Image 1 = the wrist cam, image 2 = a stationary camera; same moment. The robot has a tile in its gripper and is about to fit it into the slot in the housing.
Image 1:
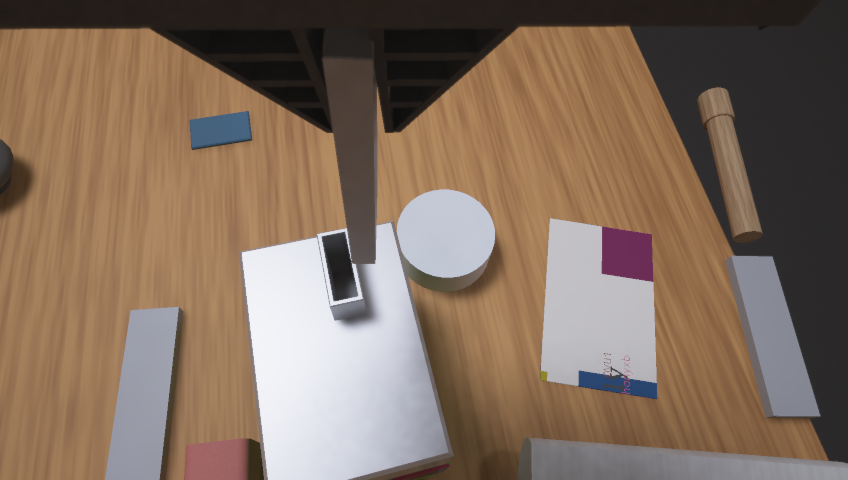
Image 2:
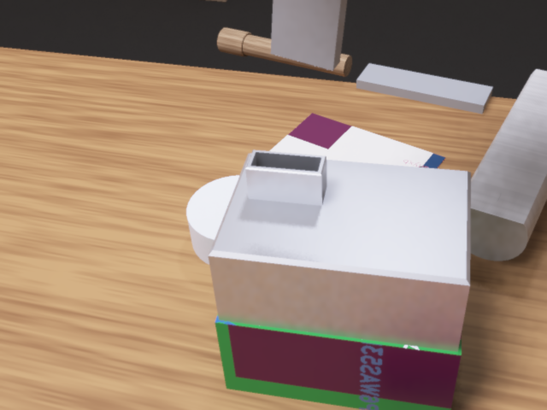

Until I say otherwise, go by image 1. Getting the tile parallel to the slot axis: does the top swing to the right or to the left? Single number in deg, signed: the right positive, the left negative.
-1

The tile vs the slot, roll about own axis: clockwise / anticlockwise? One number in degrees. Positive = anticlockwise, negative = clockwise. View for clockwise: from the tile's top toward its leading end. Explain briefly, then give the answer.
Across its leading end, its midline runs from (353, 224) to (376, 225)
Matched to the slot, that would run from (353, 227) to (376, 223)
So it's rolled about 13° clockwise
Answer: -13

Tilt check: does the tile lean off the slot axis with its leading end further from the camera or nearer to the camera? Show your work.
Leading end at (365, 225)
50 mm back along its center line: (358, 117)
If it were straight, that would be at (348, 96)
The difference has a component of 21.8 px nearer to the camera
At about 4.46 px/mm, that's 21.8 / 4.46 = 4.9 mm
Its top leans asin(4.9 / 50) = 6° that way, so its leading end points further from the camera
Answer: Further

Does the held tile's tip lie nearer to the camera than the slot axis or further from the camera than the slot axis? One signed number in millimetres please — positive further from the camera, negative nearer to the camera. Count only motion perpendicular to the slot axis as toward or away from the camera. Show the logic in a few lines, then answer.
Image 1: leading end at (365, 225), slot at (339, 265)
Image 2: leading end at (305, 58), slot at (286, 161)
Let g be the gap along the axis, d the offset away from image 1's camera, and s the offset to the right in image 1
s ≈ 9.4 mm
In image 1 it looks 8.6 mm out along the axis: 0.41 g + 0.91 d - 0.06 s = 8.6
In image 2 it looks 32.5 mm out along the axis: 0.79 g + 0.15 d + 0.59 s = 32.5
Solving: g = 35.2 mm, d = -5.8 mm
Answer: -5.8
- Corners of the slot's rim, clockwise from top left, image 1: (321, 236), (345, 231), (358, 296), (333, 301)
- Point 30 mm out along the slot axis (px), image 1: (328, 221)
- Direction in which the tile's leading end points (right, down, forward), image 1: [-0.09, 0.35, 0.93]
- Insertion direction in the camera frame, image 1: [-0.05, 0.44, 0.90]
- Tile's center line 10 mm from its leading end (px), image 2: (307, 29)
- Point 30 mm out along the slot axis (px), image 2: (281, 86)
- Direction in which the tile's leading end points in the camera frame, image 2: [-0.04, 0.75, 0.66]
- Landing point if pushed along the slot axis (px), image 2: (307, 147)
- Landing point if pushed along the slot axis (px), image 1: (371, 276)
